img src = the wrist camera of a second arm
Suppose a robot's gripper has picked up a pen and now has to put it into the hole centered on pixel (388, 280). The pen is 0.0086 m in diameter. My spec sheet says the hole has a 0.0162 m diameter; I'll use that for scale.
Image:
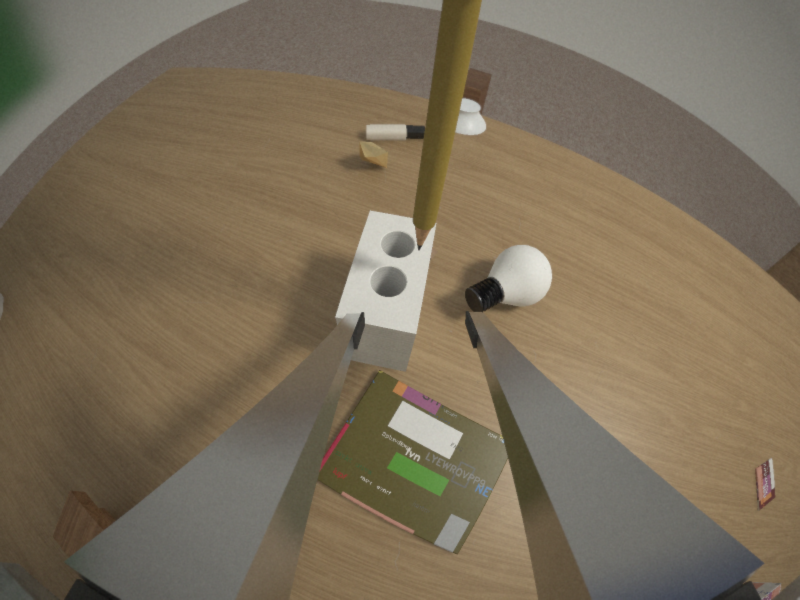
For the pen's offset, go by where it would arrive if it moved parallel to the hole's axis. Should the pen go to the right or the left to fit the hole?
It should go to the left.
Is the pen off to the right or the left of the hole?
It's off to the right.
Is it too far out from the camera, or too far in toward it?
Too far out from the camera, 5 mm.
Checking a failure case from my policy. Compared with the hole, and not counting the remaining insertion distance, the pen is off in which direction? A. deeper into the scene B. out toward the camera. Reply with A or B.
A
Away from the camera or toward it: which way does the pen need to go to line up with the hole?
toward
